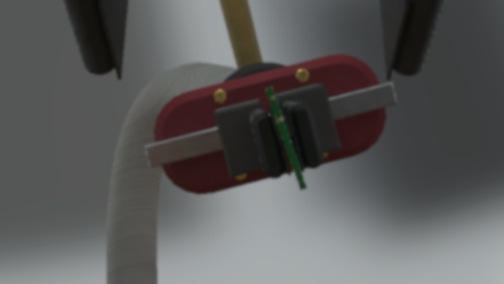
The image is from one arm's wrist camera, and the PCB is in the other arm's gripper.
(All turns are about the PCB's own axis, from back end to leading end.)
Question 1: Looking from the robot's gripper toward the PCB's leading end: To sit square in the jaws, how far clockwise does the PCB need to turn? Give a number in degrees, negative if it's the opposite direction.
-5

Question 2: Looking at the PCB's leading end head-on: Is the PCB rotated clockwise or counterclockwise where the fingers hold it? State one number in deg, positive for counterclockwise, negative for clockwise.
5

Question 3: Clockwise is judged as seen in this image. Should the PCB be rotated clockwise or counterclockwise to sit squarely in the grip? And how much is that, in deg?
Clockwise, 5 degrees
